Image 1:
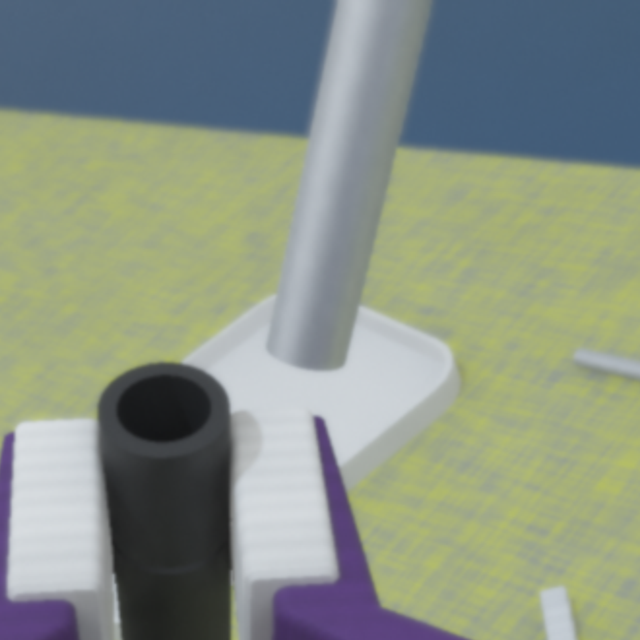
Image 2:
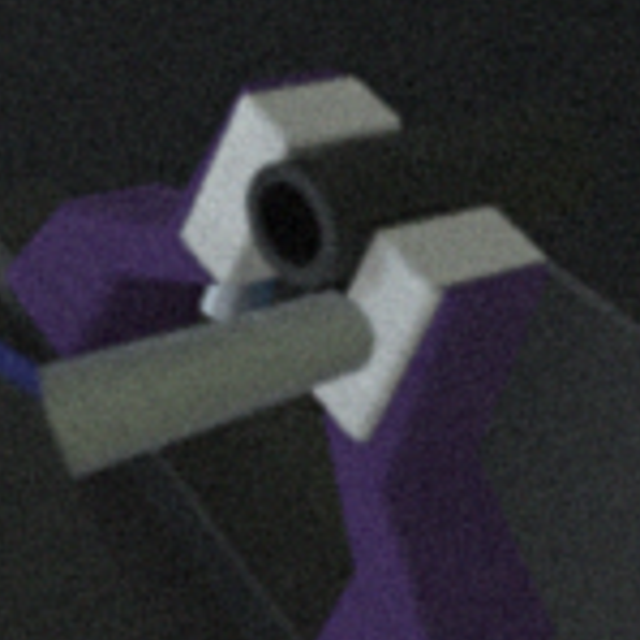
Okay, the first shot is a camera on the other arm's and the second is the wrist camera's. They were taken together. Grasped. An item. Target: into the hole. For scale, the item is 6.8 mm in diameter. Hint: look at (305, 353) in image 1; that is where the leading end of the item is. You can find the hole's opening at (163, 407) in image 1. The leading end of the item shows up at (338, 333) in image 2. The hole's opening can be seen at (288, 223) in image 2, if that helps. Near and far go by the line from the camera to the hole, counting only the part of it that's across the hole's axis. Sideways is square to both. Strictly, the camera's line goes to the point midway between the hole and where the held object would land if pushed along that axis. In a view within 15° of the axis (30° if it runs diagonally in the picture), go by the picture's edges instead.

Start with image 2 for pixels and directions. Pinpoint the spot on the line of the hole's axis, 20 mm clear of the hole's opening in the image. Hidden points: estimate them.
(139, 261)

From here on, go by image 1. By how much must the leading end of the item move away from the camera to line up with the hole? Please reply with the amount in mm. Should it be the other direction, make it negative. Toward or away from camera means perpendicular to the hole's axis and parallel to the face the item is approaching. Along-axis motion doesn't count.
-0.8

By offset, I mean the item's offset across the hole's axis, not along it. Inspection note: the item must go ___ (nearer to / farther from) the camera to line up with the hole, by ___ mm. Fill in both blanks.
Nearer to, 0.8 mm

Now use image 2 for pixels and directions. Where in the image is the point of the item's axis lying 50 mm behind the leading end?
(82, 413)

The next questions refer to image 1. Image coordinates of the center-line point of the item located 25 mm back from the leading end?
(374, 48)

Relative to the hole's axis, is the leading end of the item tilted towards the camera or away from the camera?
Towards

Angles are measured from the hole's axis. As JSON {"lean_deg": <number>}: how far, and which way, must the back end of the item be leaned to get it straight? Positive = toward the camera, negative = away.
{"lean_deg": 21}

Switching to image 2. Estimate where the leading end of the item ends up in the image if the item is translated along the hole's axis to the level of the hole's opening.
(378, 320)

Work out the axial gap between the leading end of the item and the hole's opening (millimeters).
5.5 mm

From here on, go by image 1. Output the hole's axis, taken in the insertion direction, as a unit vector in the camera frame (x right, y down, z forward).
[0.01, 0.67, 0.74]

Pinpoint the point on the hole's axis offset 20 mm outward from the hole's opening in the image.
(153, 219)

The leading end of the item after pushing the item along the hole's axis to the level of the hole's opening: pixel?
(303, 400)
